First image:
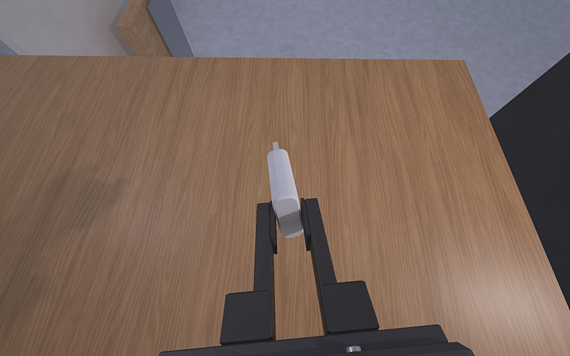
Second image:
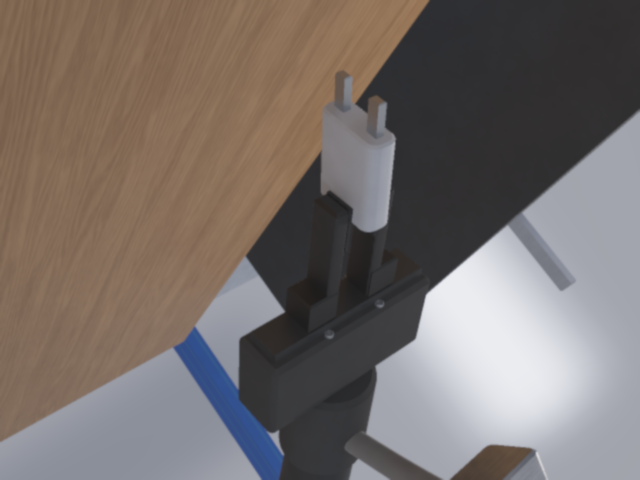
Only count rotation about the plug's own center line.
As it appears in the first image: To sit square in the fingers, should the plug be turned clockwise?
Yes
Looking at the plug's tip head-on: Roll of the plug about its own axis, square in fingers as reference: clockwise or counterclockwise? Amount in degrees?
5° clockwise
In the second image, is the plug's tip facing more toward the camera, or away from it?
Toward
